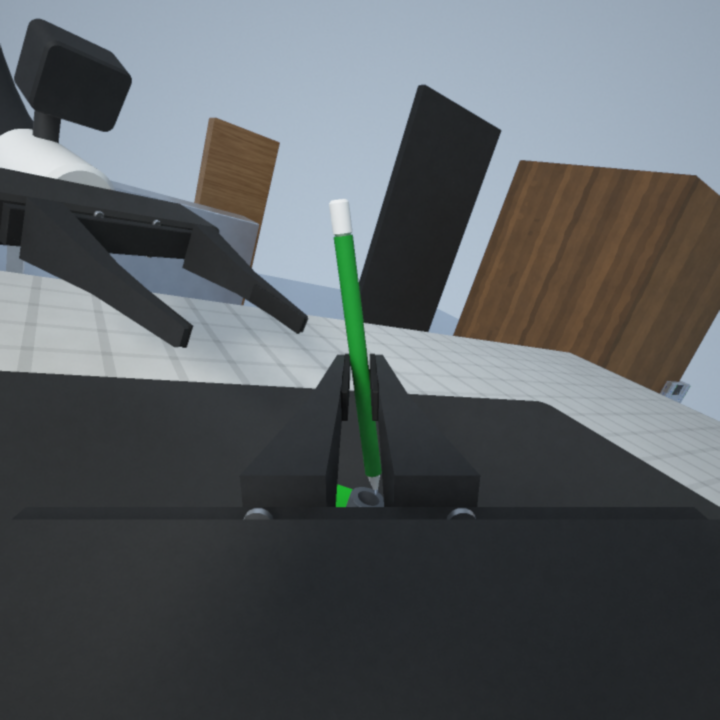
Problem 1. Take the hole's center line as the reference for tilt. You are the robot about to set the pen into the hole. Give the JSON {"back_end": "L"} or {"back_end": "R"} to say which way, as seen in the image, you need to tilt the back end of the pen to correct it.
{"back_end": "R"}
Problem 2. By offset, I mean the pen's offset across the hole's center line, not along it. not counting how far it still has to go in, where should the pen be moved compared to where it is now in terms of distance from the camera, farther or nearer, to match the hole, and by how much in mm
nearer, 3.2 mm
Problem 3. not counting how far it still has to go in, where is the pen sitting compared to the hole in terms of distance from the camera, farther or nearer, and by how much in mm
farther, 3.2 mm
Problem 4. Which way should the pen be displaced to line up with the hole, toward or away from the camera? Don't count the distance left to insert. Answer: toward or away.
toward
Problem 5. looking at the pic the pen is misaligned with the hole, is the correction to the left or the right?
to the left
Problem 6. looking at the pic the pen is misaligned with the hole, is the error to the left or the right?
to the right
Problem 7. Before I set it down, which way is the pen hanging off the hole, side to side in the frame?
Right
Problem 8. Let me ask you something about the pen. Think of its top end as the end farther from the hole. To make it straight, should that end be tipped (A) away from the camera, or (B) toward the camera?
A
